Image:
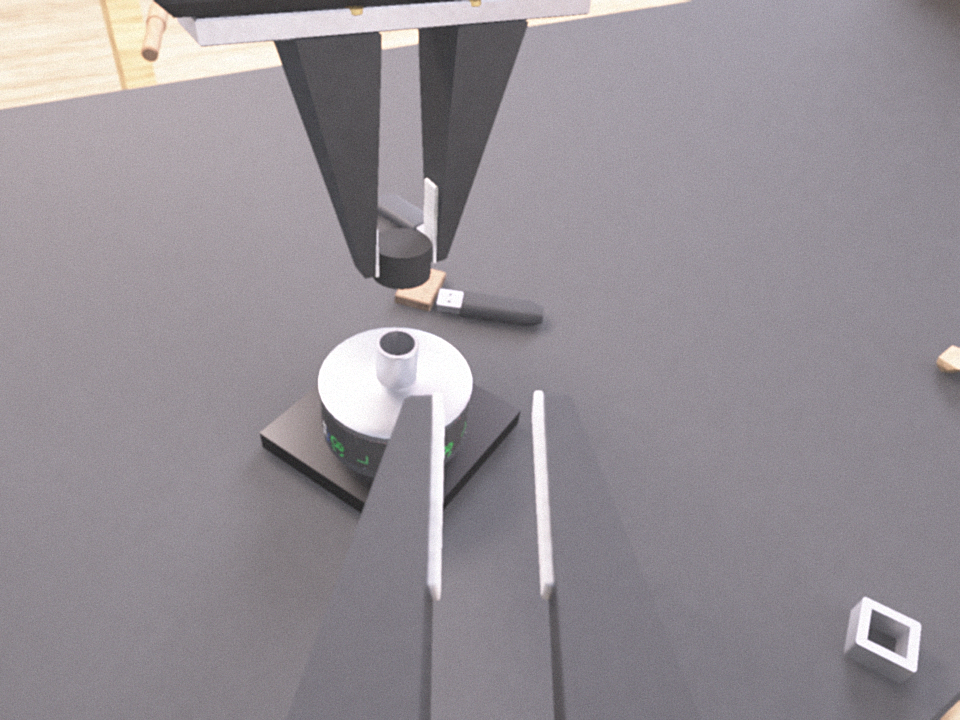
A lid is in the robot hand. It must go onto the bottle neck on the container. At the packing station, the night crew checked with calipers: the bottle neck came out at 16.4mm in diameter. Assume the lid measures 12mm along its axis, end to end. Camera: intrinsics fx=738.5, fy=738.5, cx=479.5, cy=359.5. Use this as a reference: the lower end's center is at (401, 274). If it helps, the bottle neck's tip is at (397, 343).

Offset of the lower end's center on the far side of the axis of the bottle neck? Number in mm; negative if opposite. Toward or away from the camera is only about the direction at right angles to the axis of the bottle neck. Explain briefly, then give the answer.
Lower end at (401, 274), bottle neck at (397, 343)
Gap along the axis ≈ 32.8 mm
Pushed straight on, it lands at (399, 343)
Its miss has a component of 0.6 px nearer to the camera
Scale that way ≈ 1.88 px/mm
Offset = 0.6 / 1.88 = 0.3 mm
Answer: -0.3
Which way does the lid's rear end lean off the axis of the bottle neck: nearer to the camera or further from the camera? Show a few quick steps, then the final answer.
If it were straight, the lid would be seen about 51° from end-on
It's seen about 59° from end-on
Its rear end leans 59 - 51 = 8° further from the camera, so its lower end points nearer to the camera
Answer: further
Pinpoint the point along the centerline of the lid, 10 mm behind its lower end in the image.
(401, 248)
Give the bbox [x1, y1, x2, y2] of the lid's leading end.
[372, 259, 430, 290]
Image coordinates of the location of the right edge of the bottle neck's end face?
(419, 343)
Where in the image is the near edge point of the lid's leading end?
(400, 290)
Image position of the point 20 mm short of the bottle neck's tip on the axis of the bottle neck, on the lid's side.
(398, 302)
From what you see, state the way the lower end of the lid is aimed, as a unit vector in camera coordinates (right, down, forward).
[-0.06, 0.79, 0.61]
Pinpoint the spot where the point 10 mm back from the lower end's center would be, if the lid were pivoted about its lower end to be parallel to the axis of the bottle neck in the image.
(402, 250)
